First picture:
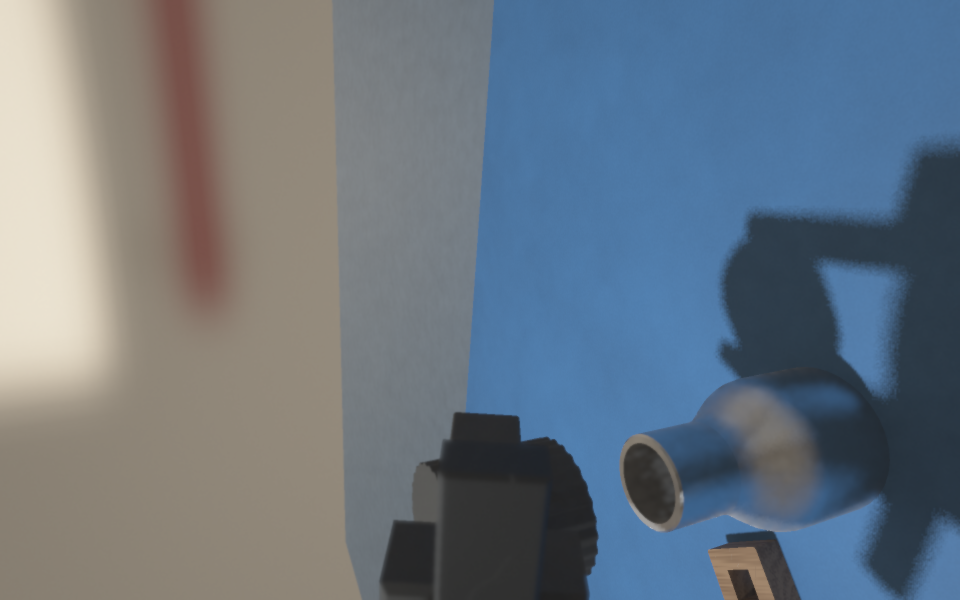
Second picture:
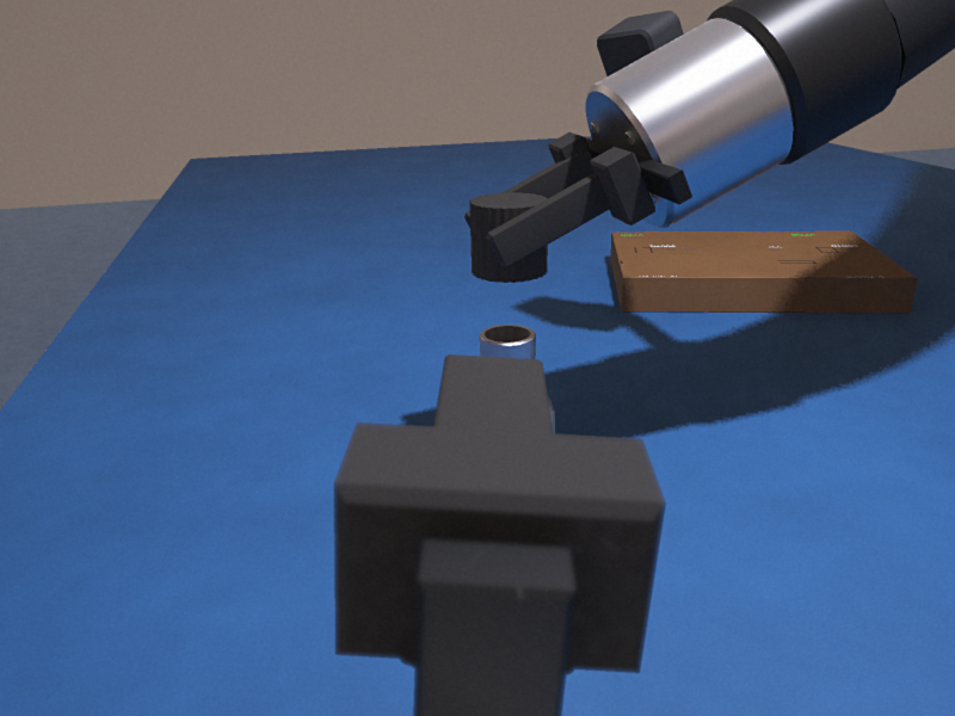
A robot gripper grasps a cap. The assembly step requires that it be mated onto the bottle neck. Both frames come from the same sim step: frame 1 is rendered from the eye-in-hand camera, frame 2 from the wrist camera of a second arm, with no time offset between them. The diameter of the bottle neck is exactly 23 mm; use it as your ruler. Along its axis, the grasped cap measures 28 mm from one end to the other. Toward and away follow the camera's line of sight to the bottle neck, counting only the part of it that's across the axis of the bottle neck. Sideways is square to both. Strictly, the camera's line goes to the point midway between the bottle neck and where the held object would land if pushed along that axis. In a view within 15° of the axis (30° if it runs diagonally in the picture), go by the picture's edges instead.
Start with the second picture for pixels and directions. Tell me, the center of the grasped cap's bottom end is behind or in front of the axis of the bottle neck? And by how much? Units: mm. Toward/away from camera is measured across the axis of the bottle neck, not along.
2.0 mm behind

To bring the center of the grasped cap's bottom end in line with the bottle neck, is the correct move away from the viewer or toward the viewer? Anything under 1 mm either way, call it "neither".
Toward

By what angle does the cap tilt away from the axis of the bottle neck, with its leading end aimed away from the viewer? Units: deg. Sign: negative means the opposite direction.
0.0

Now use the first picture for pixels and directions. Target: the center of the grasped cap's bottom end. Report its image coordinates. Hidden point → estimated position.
(558, 506)

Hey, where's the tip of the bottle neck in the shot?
(647, 482)

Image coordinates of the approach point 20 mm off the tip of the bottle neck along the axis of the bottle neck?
(576, 501)

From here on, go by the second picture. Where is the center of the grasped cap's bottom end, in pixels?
(509, 271)

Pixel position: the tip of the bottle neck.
(507, 333)

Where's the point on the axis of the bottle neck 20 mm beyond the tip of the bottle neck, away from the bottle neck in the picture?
(506, 286)

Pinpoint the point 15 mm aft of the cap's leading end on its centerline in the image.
(509, 234)

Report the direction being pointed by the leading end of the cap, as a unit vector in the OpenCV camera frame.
[0.03, 0.93, 0.37]

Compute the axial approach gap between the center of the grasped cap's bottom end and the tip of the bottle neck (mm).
25.8

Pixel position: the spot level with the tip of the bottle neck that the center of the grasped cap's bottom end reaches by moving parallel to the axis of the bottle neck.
(510, 332)

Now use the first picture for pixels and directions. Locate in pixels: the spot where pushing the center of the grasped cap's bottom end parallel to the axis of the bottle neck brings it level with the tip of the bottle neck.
(653, 481)

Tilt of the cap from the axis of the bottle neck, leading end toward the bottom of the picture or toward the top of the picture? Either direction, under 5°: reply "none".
none
